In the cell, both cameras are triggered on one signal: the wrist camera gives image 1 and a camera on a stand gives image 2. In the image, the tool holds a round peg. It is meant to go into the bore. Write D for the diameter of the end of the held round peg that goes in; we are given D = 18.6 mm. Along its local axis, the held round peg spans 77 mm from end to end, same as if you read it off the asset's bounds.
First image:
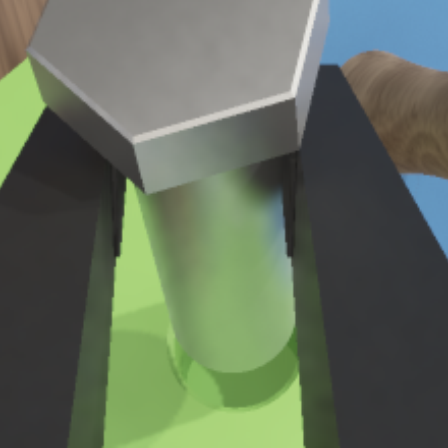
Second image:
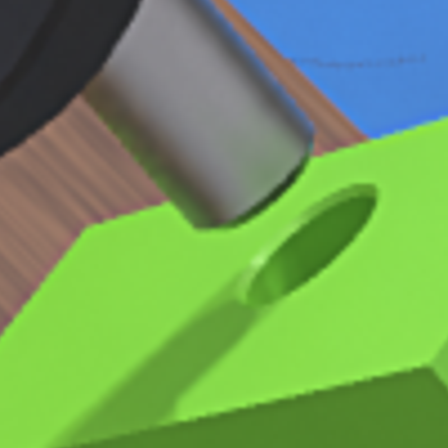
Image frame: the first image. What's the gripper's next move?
It's lined up and straight, so guide it straight in.
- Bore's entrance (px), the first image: [236, 340]
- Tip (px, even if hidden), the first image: [234, 314]
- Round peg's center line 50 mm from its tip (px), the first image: [202, 139]
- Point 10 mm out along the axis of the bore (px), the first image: [231, 312]
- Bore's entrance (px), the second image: [305, 245]
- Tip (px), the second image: [262, 187]
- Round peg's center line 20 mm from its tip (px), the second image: [157, 62]
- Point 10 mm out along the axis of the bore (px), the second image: [254, 184]
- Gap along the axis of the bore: 9.0 mm
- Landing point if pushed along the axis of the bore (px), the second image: [308, 243]
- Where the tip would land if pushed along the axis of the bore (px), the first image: [238, 339]
